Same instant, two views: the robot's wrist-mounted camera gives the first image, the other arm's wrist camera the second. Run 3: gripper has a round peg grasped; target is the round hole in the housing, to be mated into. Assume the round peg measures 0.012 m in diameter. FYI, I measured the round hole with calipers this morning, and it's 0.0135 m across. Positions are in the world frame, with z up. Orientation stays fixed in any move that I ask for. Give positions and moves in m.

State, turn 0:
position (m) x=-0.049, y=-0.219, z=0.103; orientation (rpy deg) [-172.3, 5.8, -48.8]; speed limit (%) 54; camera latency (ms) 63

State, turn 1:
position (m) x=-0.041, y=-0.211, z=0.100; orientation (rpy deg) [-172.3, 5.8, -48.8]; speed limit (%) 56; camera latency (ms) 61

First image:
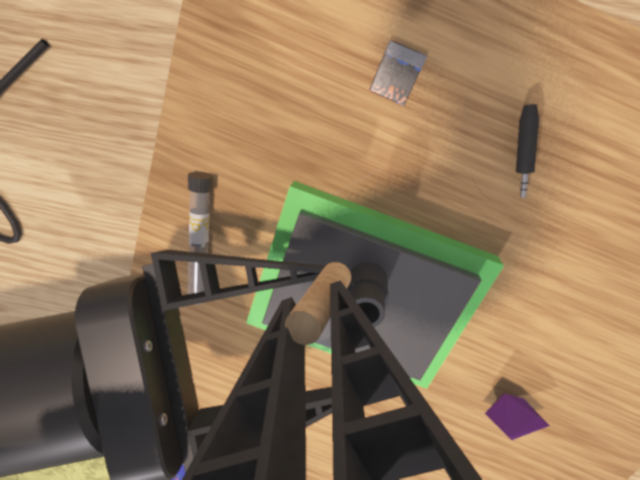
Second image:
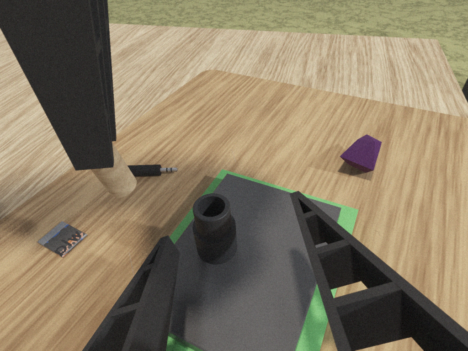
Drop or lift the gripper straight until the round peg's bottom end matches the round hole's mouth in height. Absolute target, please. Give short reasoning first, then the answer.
Now at x=-0.041, y=-0.211, z=0.100
Move by x=0.000, y=0.000, z=-0.024
x: -0.041 + 0.000 = -0.041
y: -0.211 + 0.000 = -0.211
z: 0.100 - 0.024 = 0.076
So: x=-0.041, y=-0.211, z=0.076

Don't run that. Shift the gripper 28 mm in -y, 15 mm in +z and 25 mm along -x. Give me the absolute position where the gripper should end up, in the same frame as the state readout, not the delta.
x=-0.066, y=-0.239, z=0.115
